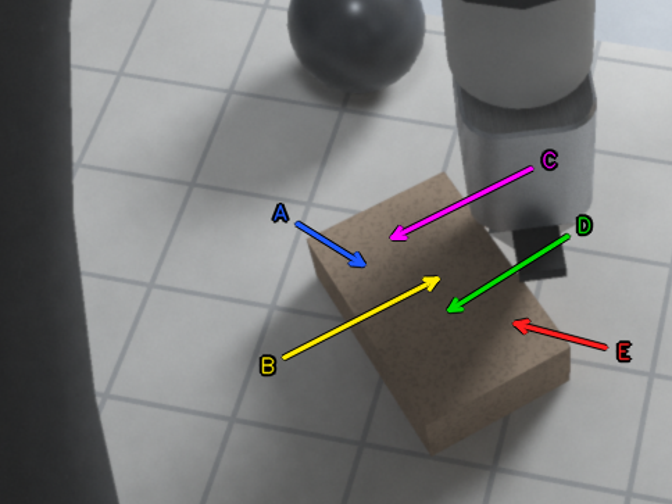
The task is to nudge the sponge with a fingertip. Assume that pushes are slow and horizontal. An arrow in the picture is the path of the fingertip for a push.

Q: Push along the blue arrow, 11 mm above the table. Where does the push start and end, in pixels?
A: From [297, 223] to [363, 264]

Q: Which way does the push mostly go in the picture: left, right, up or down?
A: right

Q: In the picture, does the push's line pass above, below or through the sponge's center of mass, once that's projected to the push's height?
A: Through it

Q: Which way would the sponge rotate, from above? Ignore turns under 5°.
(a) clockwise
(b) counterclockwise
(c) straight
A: c
